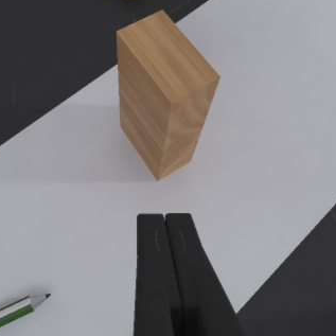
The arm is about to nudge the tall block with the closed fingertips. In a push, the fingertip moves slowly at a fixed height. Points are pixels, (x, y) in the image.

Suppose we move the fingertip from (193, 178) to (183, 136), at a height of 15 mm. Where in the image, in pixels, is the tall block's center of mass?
(159, 107)

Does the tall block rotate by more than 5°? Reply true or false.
true
